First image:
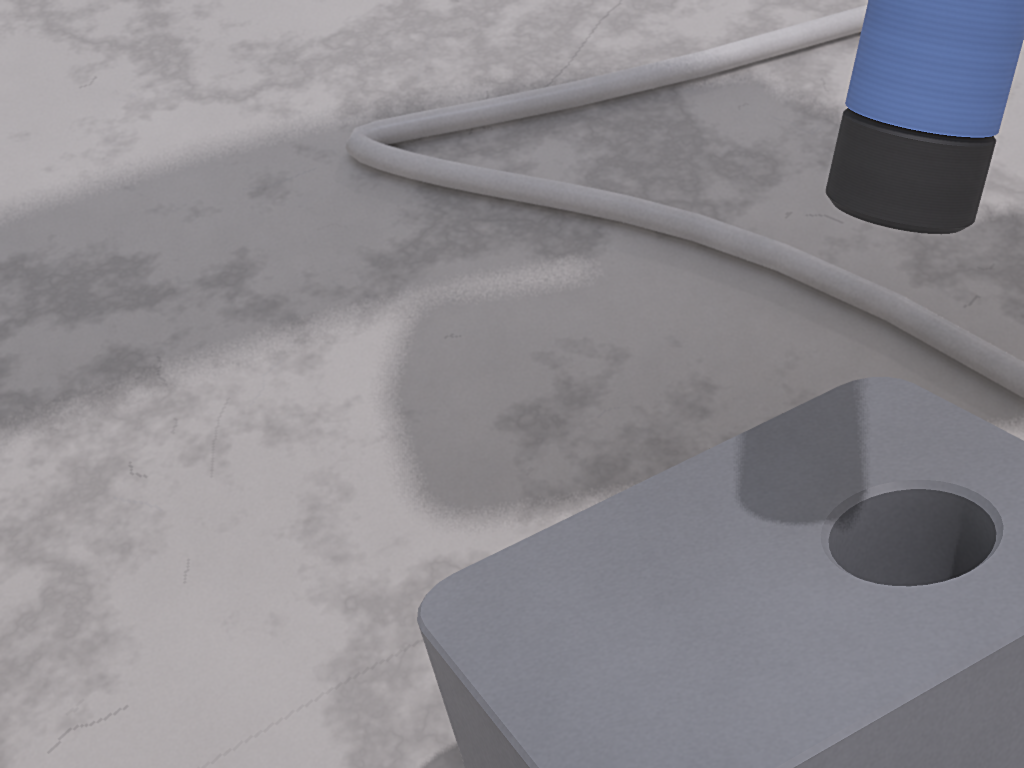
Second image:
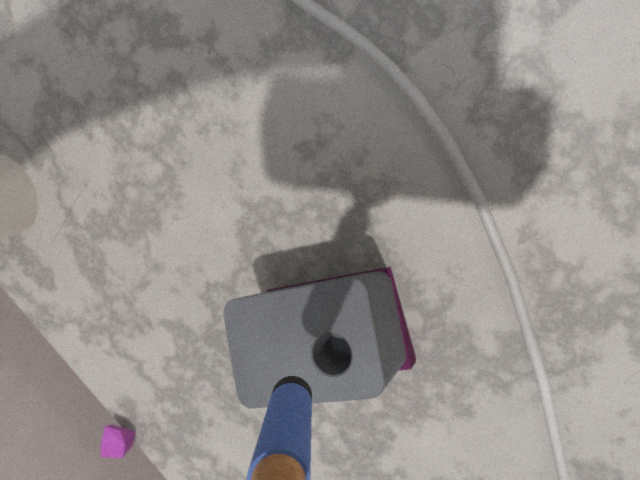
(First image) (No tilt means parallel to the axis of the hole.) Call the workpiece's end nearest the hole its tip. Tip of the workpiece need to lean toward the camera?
No

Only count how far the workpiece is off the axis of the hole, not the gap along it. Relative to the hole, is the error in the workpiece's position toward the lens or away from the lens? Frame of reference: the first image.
Toward the lens

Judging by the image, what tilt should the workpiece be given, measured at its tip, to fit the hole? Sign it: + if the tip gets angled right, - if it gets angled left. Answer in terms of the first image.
19°

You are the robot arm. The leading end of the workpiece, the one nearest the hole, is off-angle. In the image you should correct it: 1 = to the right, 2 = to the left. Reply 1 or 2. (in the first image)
1

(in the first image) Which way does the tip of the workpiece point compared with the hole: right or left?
Left

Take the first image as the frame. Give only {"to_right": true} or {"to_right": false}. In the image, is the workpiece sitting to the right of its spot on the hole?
{"to_right": true}
